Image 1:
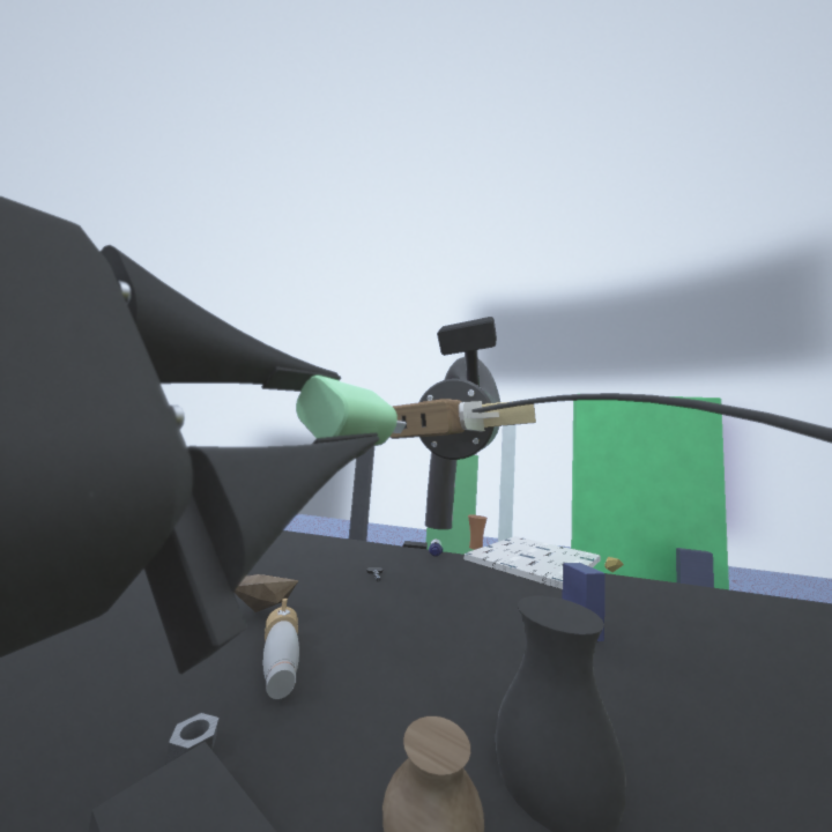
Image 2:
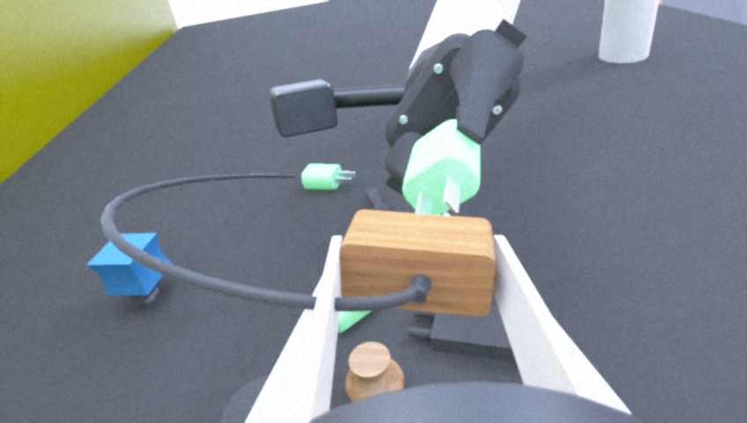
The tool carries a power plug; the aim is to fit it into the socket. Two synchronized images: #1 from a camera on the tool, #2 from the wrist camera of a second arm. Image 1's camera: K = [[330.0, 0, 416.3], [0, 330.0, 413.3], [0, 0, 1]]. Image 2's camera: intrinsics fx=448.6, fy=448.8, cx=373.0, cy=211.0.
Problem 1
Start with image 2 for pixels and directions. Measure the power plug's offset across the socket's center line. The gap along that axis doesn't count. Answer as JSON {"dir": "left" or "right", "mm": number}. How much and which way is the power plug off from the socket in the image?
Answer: {"dir": "right", "mm": 2}

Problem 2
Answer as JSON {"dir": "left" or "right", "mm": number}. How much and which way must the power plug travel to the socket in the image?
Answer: {"dir": "left", "mm": 2}

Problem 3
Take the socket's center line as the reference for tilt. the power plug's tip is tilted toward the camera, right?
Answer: no

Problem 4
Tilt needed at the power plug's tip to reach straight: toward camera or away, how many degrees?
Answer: Toward, 7.0°

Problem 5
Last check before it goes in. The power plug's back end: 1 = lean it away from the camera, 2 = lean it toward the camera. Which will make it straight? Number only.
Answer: 1

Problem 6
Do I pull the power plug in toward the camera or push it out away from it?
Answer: Push it out away from the camera, 1 mm.
